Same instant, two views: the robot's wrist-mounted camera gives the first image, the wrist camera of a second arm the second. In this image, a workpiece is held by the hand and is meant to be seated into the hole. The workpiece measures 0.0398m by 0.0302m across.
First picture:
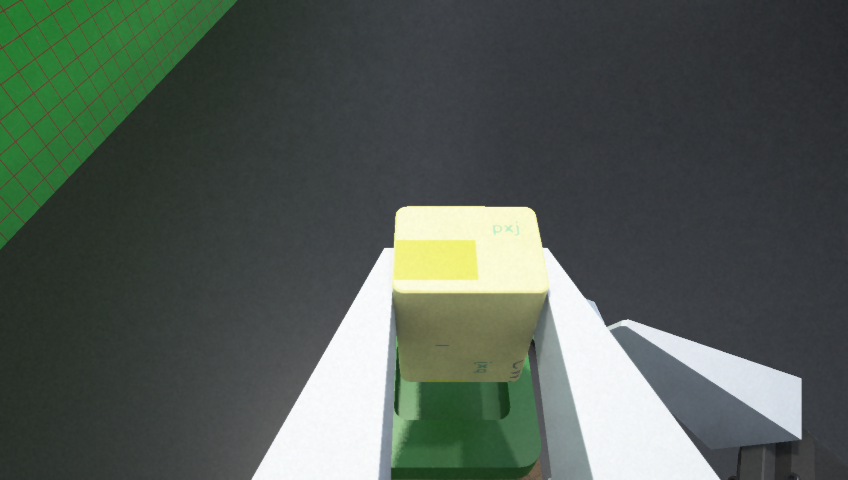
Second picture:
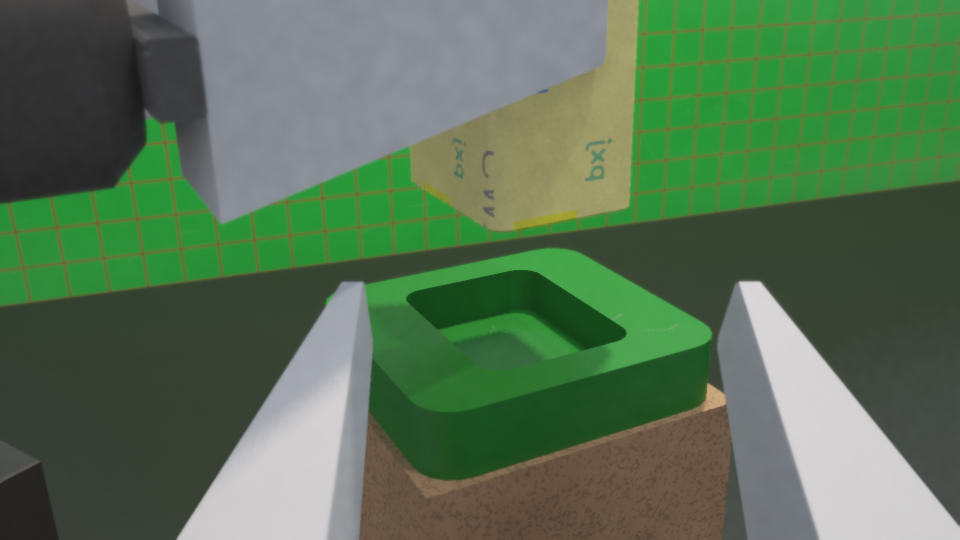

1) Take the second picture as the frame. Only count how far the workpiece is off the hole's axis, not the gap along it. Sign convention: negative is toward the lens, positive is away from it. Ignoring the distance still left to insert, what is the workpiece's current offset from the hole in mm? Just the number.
-1.4
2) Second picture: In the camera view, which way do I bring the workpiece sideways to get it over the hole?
To the left
